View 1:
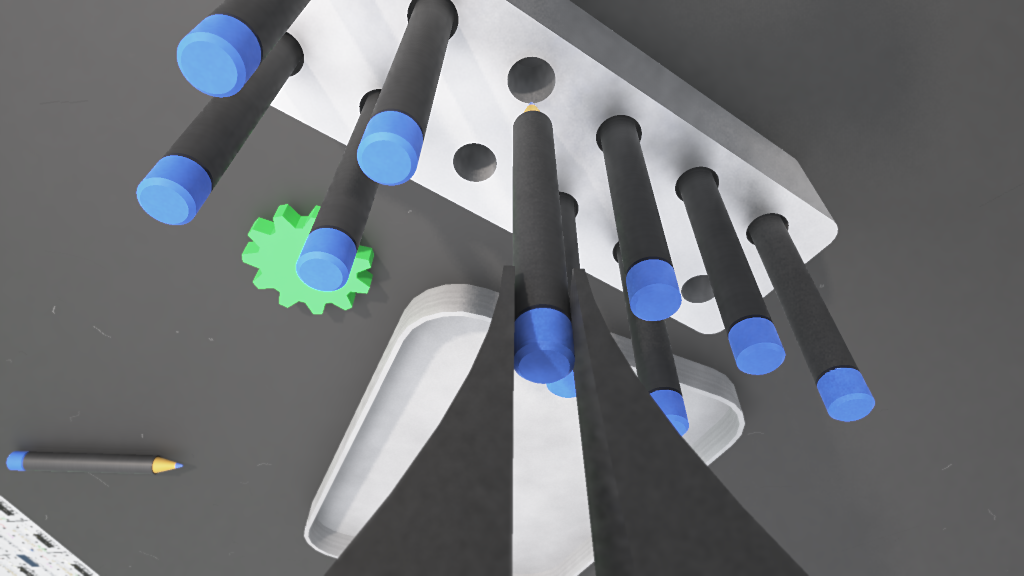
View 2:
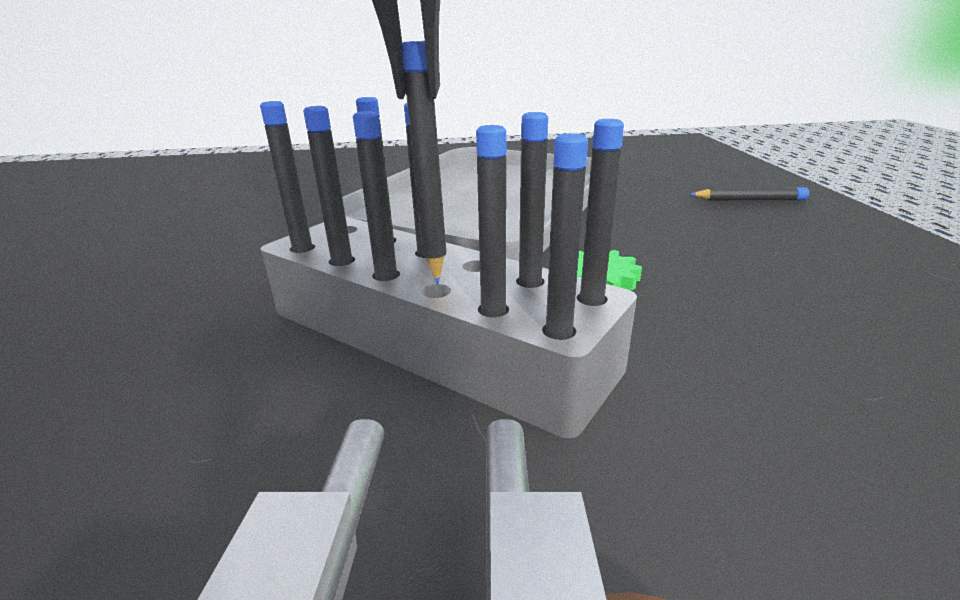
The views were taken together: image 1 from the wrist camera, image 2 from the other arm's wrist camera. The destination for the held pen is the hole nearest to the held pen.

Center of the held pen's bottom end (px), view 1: (531, 103)
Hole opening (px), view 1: (531, 80)
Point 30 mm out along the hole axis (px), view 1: (531, 132)
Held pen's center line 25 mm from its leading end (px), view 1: (533, 147)
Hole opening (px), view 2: (436, 290)
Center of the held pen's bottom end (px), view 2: (437, 283)
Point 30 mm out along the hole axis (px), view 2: (431, 227)
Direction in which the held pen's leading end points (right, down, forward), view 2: [0.03, 0.87, 0.50]
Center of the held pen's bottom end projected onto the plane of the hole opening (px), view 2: (437, 284)
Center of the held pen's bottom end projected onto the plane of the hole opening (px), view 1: (531, 103)
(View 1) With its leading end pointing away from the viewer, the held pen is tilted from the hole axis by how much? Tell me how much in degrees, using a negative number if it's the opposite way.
0
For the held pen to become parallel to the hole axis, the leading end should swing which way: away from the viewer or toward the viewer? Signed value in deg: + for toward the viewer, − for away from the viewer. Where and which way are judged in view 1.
0
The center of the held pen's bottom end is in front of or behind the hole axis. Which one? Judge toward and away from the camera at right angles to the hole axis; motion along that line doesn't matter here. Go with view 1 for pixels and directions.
Behind
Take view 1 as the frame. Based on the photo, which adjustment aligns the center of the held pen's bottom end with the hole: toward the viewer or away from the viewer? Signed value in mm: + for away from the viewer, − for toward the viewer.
-7
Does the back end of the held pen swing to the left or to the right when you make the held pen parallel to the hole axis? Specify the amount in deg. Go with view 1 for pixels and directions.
1° left
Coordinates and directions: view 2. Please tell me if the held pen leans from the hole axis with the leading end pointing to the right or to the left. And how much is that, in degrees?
1° right
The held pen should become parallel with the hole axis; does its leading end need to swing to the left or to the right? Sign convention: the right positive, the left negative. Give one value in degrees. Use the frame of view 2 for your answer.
-1
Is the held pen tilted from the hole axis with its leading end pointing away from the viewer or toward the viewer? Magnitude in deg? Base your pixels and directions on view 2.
0°
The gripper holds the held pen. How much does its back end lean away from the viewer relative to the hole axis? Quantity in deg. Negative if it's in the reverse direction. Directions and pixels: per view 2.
0
